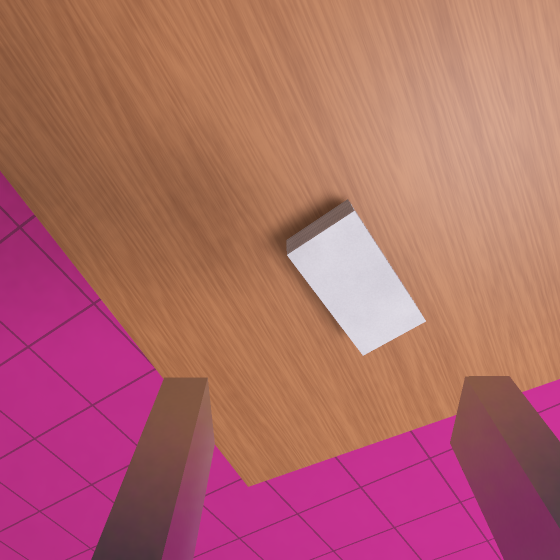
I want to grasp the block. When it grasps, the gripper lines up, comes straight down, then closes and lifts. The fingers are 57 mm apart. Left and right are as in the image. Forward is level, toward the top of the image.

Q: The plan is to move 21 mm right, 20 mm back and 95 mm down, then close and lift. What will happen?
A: The fingers miss it, and close on air.

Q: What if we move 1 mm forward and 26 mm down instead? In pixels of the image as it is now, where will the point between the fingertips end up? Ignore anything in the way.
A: (323, 341)

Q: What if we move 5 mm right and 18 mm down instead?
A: (342, 362)

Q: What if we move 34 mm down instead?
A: (321, 332)
